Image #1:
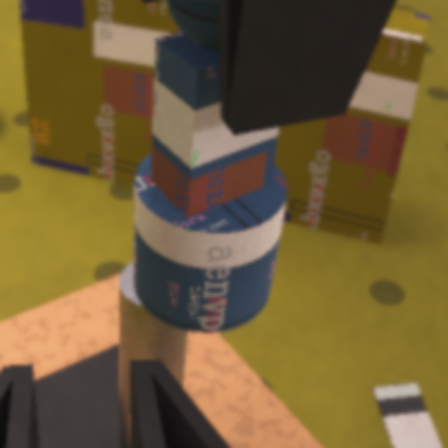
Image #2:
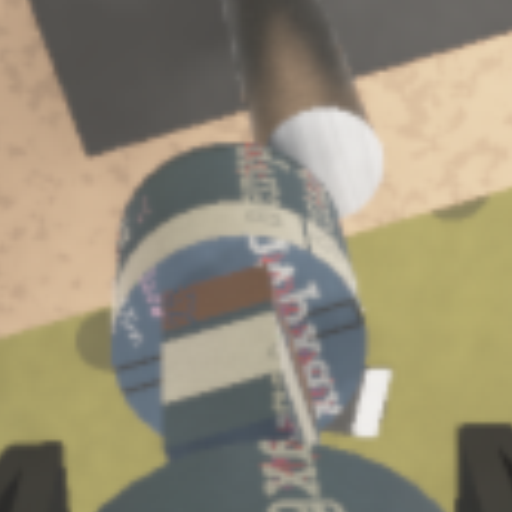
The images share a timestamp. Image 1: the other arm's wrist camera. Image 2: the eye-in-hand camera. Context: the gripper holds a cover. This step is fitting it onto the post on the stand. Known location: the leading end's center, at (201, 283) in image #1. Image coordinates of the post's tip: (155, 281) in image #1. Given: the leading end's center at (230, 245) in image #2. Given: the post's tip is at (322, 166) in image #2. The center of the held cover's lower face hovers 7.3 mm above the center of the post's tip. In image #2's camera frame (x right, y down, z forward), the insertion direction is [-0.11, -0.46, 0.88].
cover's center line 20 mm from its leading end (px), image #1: (211, 181)
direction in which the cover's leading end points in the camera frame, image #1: [0.01, 0.71, 0.70]
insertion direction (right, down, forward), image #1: [0.02, 0.73, 0.68]
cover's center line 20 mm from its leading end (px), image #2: (240, 351)
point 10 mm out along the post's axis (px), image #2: (335, 210)
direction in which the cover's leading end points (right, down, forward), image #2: [-0.08, -0.46, 0.88]
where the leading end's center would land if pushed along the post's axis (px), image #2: (225, 212)
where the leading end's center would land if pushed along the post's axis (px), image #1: (199, 316)
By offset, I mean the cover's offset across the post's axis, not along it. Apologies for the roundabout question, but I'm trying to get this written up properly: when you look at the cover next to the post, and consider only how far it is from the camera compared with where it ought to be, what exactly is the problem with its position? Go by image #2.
It's too far from the camera
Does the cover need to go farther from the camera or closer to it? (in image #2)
Closer to the camera, by 2.4 mm.
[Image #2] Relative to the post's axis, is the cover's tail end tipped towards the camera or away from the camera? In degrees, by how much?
1 deg towards
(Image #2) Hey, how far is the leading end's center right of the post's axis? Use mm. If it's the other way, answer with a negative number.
-10.3
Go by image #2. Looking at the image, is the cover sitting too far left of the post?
Yes
